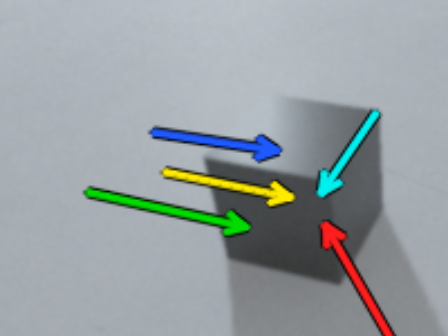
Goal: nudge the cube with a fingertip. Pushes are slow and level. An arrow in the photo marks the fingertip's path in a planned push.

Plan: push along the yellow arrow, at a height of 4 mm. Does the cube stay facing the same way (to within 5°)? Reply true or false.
false

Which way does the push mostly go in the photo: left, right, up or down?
right

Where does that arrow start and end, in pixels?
From [165, 172] to [289, 197]
